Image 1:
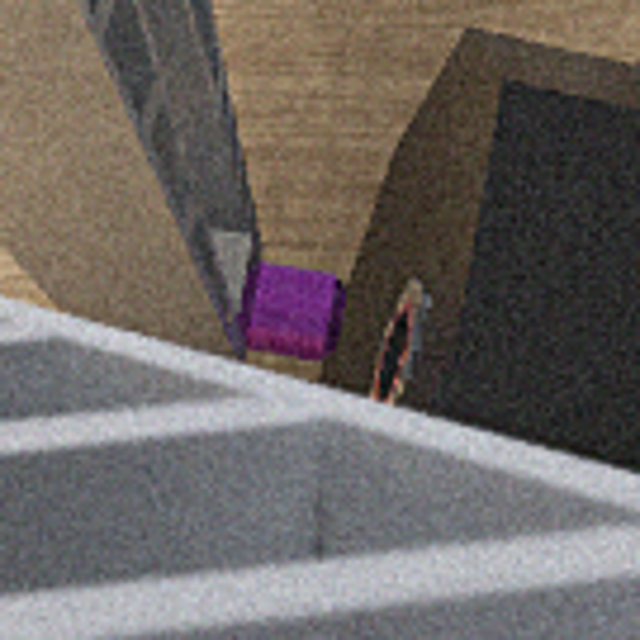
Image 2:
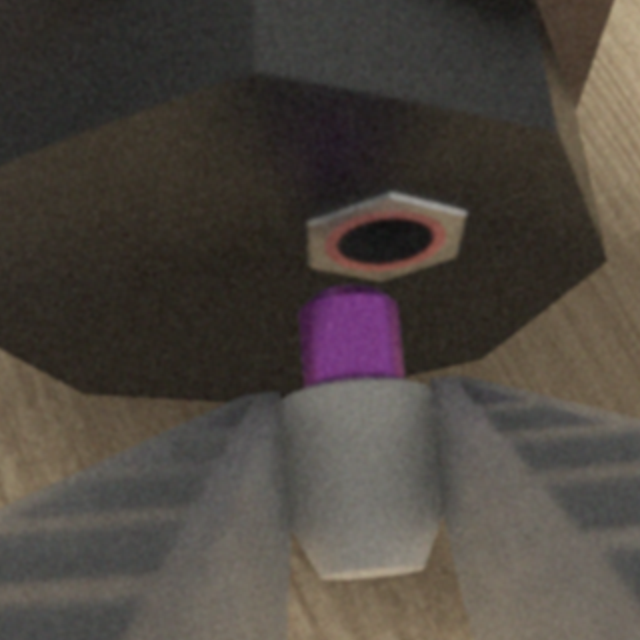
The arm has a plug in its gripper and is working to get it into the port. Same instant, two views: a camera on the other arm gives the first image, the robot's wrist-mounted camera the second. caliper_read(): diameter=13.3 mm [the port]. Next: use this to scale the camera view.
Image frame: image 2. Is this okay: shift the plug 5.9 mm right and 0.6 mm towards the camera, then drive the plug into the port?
Not yet. Swing the plug's rear end 7 deg towards the camera, pivoting on its tip. Then make that move, and slide it straight in.
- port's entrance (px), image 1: x=392, y=356
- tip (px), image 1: x=340, y=320
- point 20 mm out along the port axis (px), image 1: x=248, y=317
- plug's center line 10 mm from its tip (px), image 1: x=268, y=307
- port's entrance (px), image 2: x=385, y=242
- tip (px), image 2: x=347, y=296
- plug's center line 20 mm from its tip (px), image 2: x=360, y=445
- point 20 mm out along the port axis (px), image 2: x=402, y=379
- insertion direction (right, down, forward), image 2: [-0.14, -0.94, 0.30]
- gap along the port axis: 7.2 mm
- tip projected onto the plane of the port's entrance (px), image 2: x=342, y=249
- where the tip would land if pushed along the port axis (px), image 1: x=392, y=333
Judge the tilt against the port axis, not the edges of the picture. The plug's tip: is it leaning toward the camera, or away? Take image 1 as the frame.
toward
